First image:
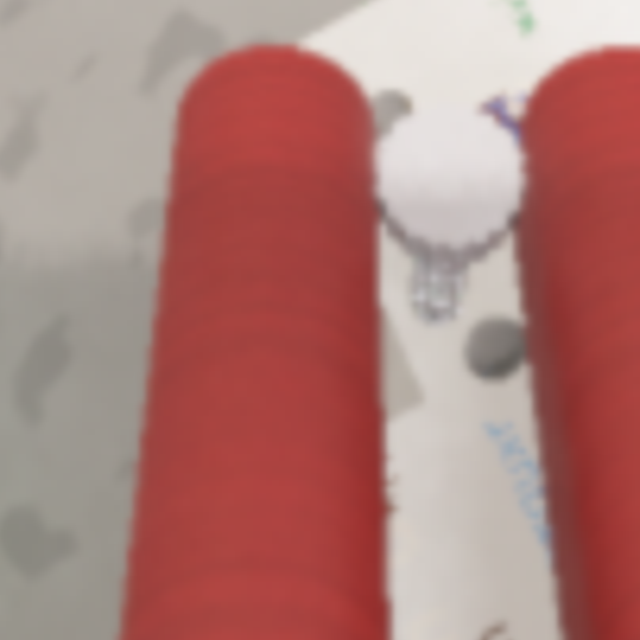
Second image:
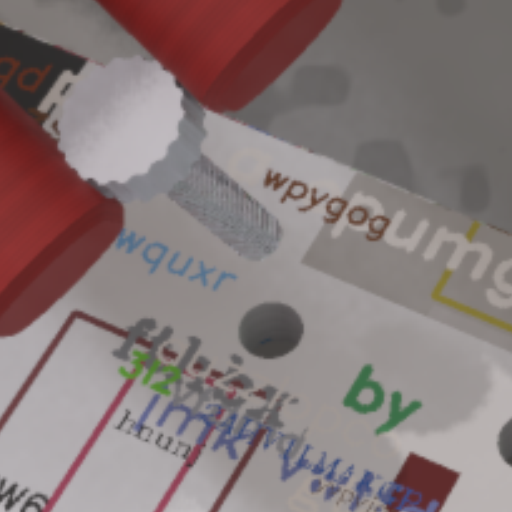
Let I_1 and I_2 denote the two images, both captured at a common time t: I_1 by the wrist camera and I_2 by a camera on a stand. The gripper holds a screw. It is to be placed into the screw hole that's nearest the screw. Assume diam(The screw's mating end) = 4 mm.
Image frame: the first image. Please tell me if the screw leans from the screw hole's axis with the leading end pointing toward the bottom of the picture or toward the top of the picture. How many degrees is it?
Up, 6°
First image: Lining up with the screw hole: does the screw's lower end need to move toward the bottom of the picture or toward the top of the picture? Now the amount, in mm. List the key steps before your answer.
Leading end at (435, 299), screw hole at (495, 348)
Gap along the axis ≈ 11.5 mm
Pushed straight in, it lands at (481, 364)
Its miss has a component of 14.1 px toward the bottom of the picture
Scale that way ≈ 12.95 px/mm
Offset = 14.1 / 12.95 = 1.1 mm
=> Up, 1.1 mm
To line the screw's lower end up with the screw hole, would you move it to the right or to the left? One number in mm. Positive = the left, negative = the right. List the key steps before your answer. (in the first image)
Leading end at (435, 299), screw hole at (495, 348)
Gap along the axis ≈ 11.5 mm
Pushed straight in, it lands at (481, 364)
Its miss has a component of 14.7 px to the left
Scale that way ≈ 12.81 px/mm
Offset = 14.7 / 12.81 = 1.1 mm
=> -1.1
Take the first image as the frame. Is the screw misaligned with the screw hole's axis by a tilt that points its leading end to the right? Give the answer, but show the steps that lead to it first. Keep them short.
Leading end at (435, 299)
20 mm back along its center line: (448, 189)
If it were straight, that would be at (342, 168)
The difference has a component of 99.9 px to the right
At about 14.86 px/mm, that's 99.9 / 14.86 = 6.7 mm
Its upper end leans asin(6.7 / 20) = 20° that way, so its leading end points to the left
=> No
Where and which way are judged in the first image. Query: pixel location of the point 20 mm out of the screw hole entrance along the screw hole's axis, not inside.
(413, 229)
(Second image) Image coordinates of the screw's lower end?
(259, 237)
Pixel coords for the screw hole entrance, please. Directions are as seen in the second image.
(270, 330)
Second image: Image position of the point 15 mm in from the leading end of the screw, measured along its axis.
(169, 161)
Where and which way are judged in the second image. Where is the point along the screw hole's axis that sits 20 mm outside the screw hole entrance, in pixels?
(244, 195)
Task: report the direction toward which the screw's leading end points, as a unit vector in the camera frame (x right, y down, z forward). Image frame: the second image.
[0.29, 0.36, 0.89]
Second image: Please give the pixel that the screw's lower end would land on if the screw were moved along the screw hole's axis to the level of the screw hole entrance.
(273, 312)
